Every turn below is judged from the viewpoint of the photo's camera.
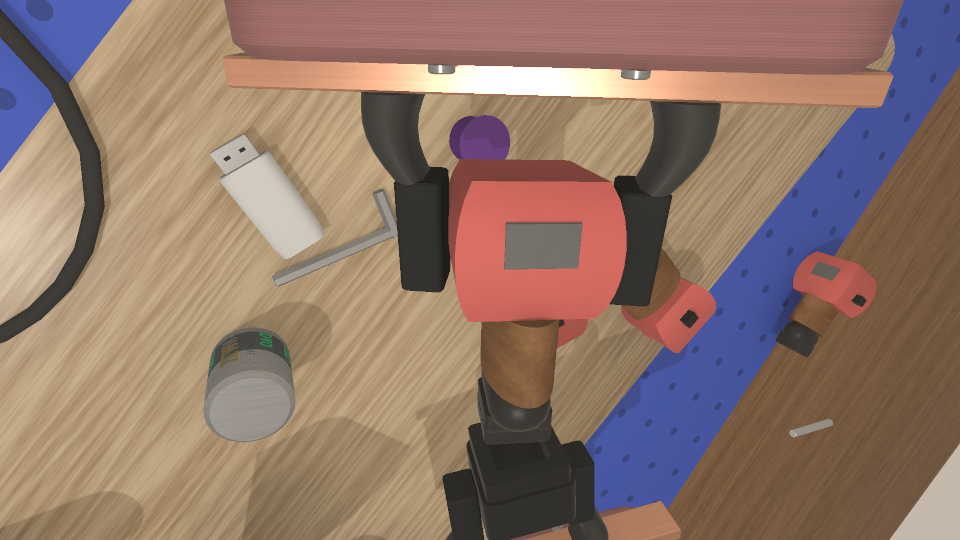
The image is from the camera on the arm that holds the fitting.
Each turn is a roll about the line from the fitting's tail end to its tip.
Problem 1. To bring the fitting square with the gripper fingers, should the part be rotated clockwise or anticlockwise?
clockwise
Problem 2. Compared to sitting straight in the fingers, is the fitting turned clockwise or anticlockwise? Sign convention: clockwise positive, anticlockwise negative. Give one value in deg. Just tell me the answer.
-13
